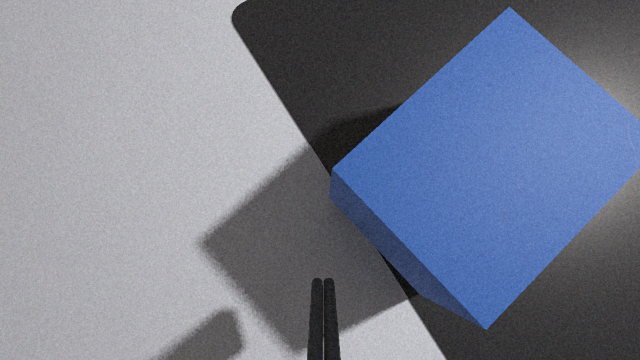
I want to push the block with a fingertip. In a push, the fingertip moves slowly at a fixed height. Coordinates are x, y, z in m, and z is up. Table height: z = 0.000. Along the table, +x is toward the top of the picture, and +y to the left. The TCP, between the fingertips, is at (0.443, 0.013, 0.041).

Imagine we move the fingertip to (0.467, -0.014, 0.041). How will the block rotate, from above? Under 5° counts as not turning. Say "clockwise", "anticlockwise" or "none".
none
